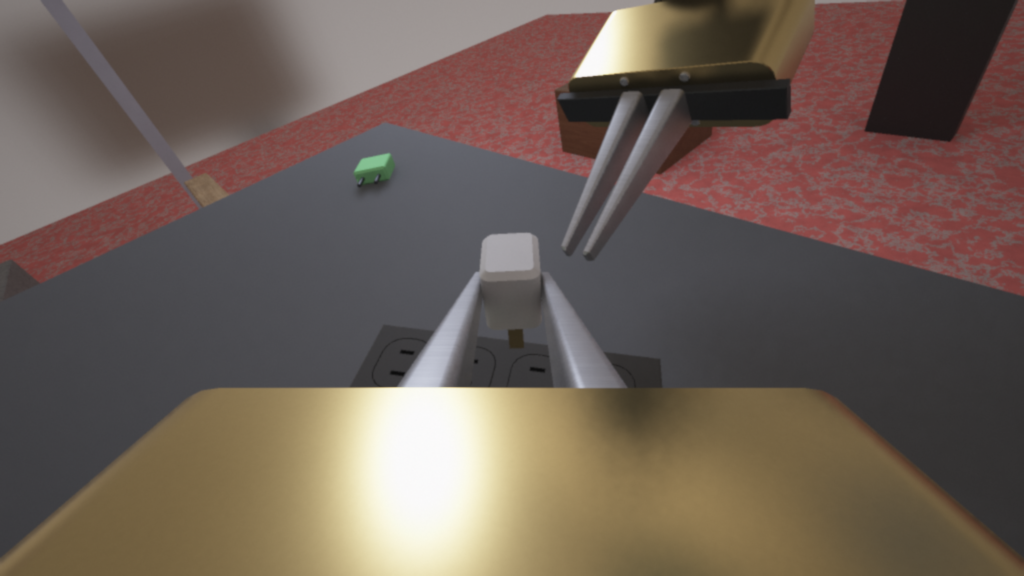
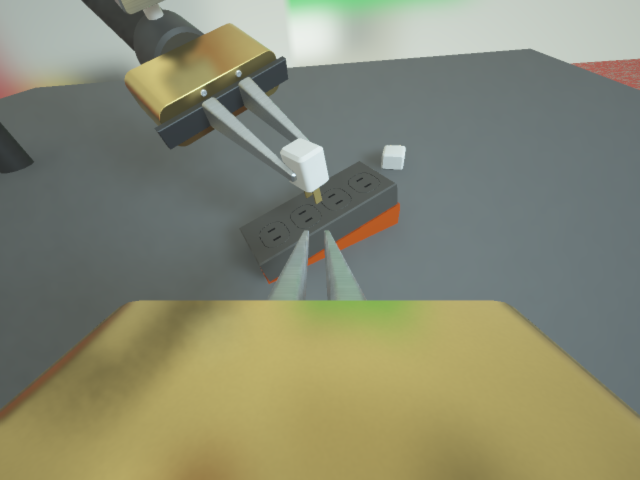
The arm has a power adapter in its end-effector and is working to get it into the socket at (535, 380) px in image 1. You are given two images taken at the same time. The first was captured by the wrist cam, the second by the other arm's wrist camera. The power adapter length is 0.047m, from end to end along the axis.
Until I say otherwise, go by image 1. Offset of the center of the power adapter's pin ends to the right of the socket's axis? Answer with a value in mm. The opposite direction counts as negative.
-8.1

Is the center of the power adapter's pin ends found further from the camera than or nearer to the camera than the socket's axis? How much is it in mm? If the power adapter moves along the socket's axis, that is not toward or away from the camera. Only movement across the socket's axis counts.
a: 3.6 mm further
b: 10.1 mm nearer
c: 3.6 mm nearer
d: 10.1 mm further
d

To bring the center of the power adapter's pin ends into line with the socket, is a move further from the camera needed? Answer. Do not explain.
No

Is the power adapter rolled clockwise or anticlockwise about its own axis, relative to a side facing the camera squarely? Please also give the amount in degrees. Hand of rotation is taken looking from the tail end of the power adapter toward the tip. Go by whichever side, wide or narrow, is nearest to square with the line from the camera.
3.3 degrees clockwise

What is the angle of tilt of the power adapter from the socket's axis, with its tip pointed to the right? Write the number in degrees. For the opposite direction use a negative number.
2.0

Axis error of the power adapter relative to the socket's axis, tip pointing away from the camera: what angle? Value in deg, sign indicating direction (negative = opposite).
-1.0

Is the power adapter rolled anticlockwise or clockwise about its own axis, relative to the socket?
Anticlockwise

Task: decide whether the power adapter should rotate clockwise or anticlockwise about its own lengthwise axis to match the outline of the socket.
Clockwise

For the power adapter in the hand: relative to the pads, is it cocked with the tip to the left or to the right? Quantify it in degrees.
3.8 degrees right
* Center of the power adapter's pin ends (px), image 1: (516, 336)
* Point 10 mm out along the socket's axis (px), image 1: (535, 367)
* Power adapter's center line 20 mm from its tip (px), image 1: (514, 304)
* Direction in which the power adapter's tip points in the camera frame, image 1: [0.07, 0.75, 0.66]
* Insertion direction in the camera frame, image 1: [0.03, 0.74, 0.67]
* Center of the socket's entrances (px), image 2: (305, 216)
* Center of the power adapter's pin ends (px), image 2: (314, 199)
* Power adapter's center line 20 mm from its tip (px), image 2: (308, 179)
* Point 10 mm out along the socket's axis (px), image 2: (302, 207)
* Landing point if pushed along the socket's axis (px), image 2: (319, 215)
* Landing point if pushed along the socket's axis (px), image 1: (517, 363)

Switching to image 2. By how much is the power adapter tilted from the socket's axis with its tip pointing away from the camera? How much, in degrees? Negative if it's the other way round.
0.0
